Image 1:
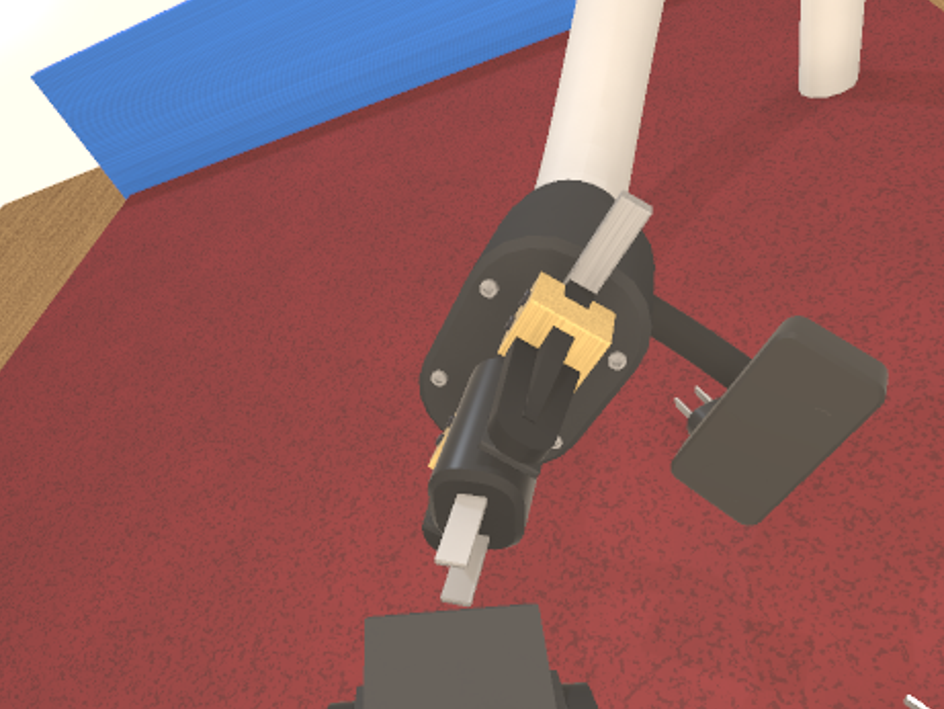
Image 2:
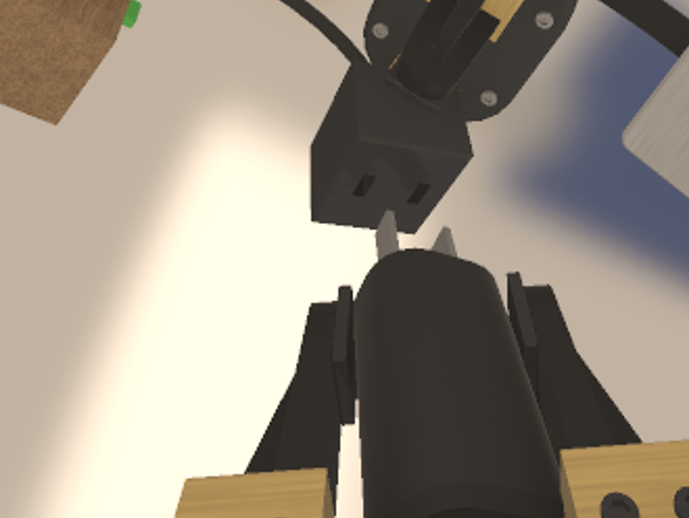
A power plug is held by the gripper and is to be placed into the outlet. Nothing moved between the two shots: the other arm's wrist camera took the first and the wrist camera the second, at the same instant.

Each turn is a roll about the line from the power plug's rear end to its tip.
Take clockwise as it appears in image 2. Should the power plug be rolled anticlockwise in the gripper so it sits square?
yes
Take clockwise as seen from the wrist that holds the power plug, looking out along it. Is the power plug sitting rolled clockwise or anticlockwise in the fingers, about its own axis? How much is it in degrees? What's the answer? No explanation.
clockwise, 28°
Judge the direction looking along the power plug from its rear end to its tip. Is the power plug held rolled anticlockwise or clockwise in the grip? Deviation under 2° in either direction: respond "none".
clockwise
